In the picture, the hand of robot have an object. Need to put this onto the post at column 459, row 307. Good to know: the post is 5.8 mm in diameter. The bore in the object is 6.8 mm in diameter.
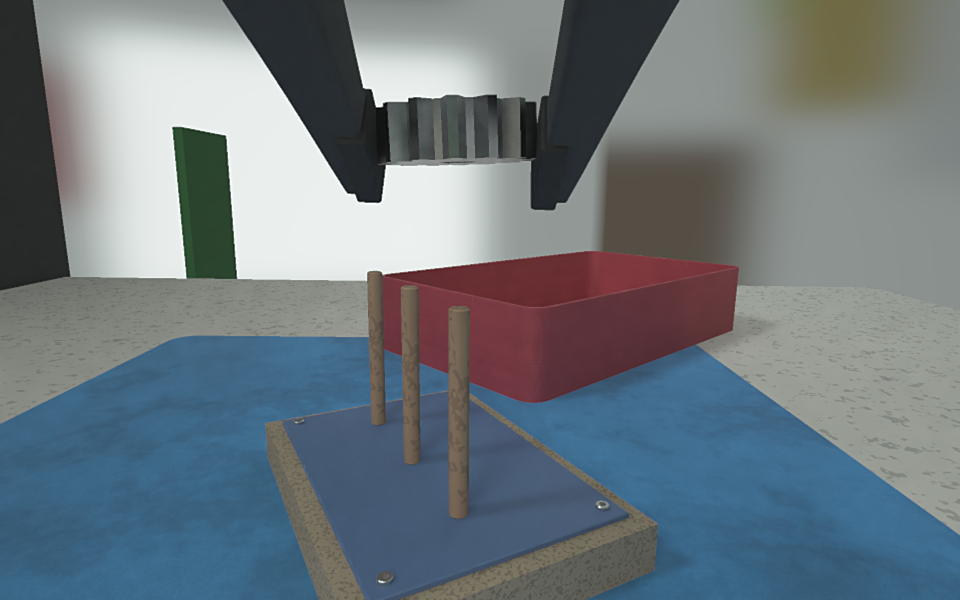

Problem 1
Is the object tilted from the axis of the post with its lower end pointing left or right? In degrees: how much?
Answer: 2° right
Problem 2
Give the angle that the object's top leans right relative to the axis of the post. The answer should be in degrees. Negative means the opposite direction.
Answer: -2
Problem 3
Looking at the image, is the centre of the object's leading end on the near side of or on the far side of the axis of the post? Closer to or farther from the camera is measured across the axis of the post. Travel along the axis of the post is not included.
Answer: Near side
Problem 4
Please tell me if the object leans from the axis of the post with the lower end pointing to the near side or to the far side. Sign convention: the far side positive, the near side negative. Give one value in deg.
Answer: 0
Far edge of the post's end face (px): (459, 305)
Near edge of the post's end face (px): (459, 309)
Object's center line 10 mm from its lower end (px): (456, 107)
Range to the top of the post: 15.1 cm
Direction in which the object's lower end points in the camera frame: [0.03, 0.98, 0.20]
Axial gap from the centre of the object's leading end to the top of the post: 3.65 cm
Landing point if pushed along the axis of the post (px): (457, 345)
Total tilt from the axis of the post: 2°
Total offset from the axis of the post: 3.72 cm
